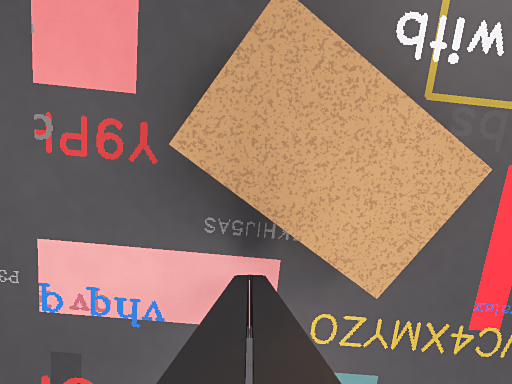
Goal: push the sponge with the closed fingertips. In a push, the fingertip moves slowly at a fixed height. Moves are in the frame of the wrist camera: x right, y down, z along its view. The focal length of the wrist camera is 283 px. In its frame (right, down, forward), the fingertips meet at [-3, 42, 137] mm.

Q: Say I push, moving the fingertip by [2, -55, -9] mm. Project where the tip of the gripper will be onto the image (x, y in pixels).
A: [254, 162]

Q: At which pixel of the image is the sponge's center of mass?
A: [323, 155]

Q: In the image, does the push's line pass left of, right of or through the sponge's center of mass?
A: Left of it

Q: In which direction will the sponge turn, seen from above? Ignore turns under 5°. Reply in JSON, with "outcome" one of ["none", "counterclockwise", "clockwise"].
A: {"outcome": "clockwise"}
